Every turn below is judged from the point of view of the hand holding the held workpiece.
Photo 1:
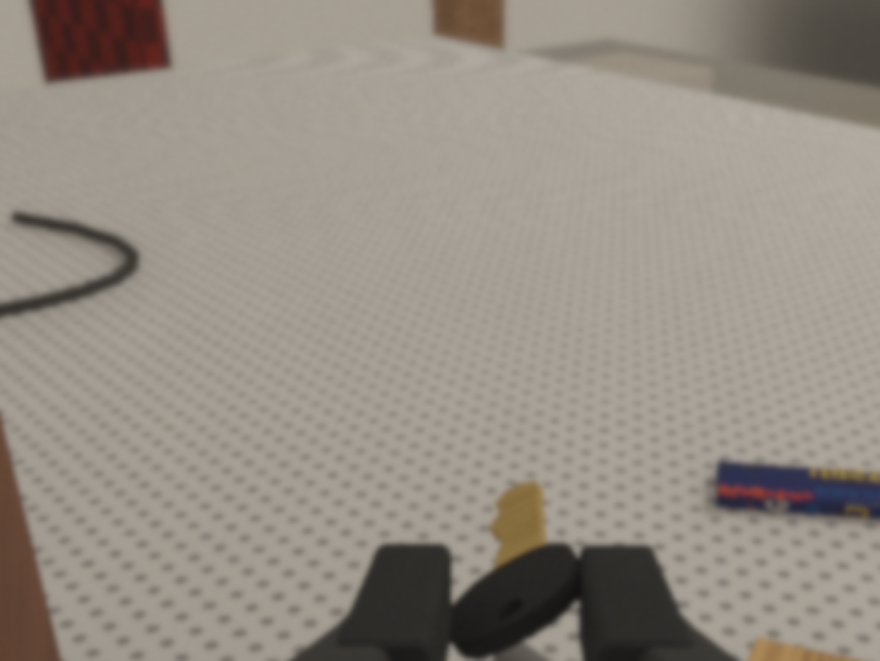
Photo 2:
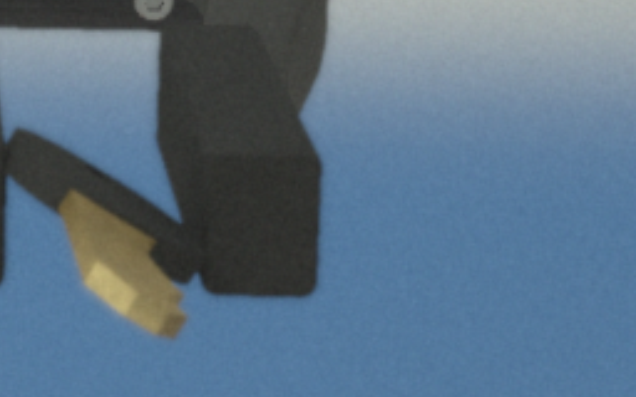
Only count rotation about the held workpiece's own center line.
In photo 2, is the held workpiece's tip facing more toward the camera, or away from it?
toward

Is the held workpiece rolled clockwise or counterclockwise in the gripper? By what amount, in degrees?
counterclockwise, 31°
